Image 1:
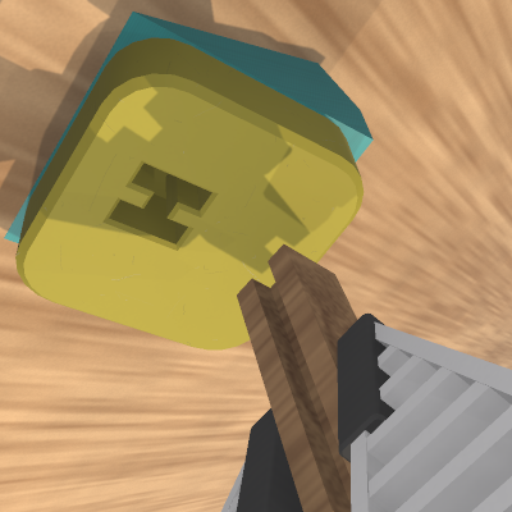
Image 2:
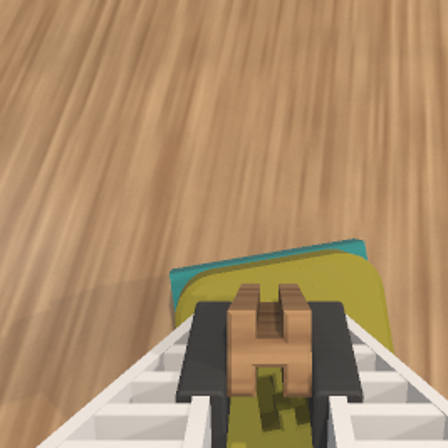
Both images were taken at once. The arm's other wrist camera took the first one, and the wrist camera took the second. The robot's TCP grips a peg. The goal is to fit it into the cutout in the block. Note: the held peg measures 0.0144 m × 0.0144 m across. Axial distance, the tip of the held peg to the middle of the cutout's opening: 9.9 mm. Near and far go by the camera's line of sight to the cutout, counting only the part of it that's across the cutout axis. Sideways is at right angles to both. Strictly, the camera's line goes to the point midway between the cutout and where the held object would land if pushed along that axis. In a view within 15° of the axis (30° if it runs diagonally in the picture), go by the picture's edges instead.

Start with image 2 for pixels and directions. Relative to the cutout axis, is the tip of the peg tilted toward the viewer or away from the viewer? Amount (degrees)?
away, 5.3 degrees
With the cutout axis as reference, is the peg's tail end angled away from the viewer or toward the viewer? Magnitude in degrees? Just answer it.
toward, 5.3 degrees
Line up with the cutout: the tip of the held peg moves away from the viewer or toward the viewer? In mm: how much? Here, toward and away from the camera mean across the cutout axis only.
away, 25.9 mm
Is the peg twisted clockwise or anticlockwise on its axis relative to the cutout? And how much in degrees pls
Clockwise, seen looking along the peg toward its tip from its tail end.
clockwise, 9.1 degrees
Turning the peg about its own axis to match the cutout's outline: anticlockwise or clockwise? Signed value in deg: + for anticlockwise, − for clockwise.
9.1
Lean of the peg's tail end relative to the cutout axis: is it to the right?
no
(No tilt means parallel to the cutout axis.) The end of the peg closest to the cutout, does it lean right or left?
It leans right.
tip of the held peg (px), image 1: (285, 282)
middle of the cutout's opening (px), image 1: (160, 207)
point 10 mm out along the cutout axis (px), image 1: (161, 240)
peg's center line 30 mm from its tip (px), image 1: (329, 390)
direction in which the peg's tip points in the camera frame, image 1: [-0.29, -0.53, 0.79]
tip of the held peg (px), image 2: (269, 311)
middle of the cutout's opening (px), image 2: (285, 401)
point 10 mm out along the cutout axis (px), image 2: (290, 414)
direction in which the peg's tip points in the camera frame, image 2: [0.00, 0.09, 1.00]
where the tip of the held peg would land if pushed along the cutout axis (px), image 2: (265, 305)
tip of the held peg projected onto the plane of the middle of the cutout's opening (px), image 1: (279, 250)
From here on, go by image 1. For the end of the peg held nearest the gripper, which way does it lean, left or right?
right
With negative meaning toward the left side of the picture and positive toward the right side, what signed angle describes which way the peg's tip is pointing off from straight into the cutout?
-6.4°
